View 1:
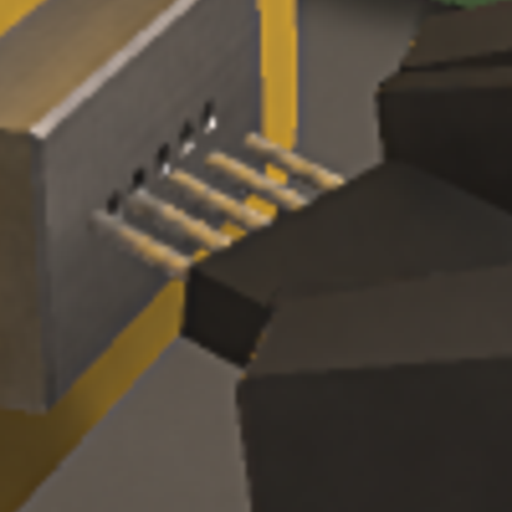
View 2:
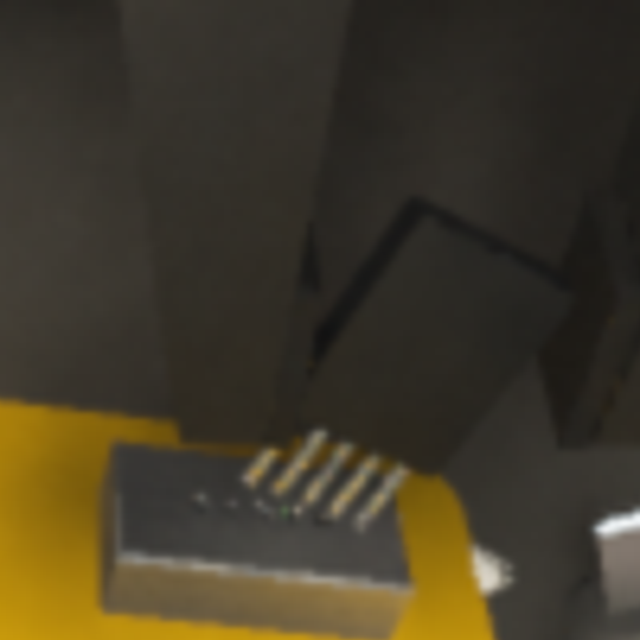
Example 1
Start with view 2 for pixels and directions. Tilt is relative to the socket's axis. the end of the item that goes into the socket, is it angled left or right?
left

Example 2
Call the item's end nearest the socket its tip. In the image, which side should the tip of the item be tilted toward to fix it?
Right

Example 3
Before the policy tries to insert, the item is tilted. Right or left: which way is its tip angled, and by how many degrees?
Left, 14 degrees

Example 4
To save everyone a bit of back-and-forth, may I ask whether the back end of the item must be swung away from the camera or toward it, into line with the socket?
Toward

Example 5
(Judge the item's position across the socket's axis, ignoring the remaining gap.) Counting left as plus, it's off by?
-2.9 mm

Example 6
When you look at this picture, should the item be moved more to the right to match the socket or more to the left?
left

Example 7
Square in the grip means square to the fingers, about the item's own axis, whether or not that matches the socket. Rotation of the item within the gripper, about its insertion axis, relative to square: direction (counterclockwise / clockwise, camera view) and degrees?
counterclockwise, 4°

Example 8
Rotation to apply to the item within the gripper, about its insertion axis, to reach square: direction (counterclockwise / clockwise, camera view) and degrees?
clockwise, 4°

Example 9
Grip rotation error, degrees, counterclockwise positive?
+4°
